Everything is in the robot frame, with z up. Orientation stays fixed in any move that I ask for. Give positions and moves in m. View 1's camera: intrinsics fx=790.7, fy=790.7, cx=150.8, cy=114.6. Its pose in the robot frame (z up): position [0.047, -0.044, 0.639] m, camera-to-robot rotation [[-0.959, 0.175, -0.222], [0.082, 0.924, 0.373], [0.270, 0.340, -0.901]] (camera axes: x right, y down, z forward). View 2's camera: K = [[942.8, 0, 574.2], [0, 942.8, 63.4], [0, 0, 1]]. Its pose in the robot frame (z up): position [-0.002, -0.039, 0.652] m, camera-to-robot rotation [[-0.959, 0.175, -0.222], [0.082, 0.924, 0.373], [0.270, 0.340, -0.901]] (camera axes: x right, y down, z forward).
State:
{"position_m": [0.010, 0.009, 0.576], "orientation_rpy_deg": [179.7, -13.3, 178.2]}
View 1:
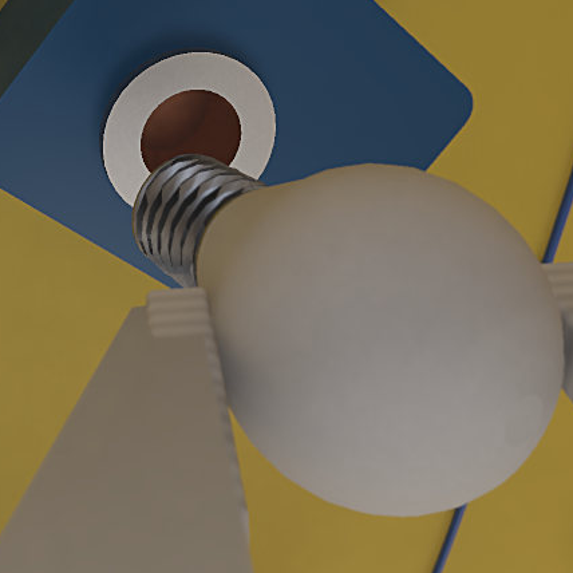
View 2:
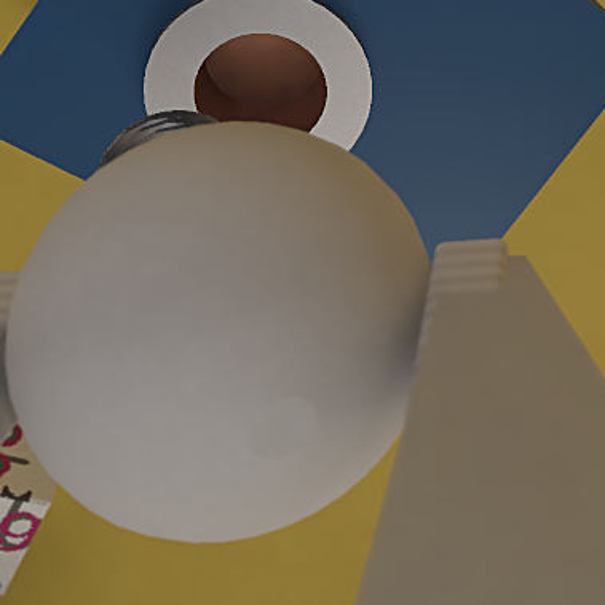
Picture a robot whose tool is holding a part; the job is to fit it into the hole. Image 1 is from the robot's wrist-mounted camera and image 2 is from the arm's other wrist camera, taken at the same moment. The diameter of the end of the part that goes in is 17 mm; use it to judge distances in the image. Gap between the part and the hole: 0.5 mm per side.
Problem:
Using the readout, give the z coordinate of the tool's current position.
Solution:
0.576
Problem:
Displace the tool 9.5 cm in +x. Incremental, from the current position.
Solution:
[0.095, 0.000, 0.000]
